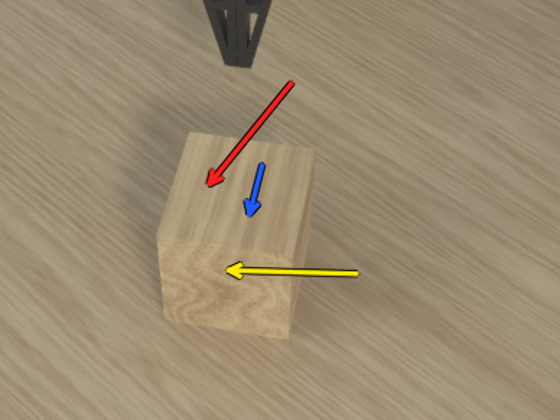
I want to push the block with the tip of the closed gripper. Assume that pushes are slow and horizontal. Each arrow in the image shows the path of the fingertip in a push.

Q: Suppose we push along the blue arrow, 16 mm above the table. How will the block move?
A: It slides along with almost no turn.
